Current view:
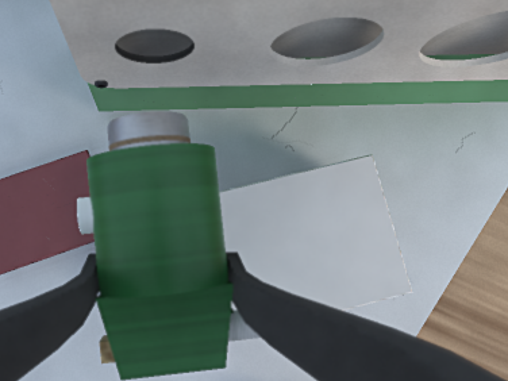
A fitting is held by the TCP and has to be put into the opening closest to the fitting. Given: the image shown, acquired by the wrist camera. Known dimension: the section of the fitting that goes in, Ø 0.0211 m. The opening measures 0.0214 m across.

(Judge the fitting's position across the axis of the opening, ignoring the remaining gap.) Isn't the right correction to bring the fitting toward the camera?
No

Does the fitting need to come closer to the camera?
No.

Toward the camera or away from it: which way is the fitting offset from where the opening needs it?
Toward

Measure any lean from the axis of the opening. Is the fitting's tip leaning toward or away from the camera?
It's leaning toward the camera.

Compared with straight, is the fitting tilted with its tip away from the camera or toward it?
It's tilted with its tip toward the camera.

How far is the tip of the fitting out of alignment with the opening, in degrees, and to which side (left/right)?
4 degrees, left

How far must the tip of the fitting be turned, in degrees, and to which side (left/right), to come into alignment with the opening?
4 degrees, right

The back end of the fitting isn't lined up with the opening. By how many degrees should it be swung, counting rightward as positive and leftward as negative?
-4°

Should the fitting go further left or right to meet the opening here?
right

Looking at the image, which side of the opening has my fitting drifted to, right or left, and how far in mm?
Left, 2.6 mm
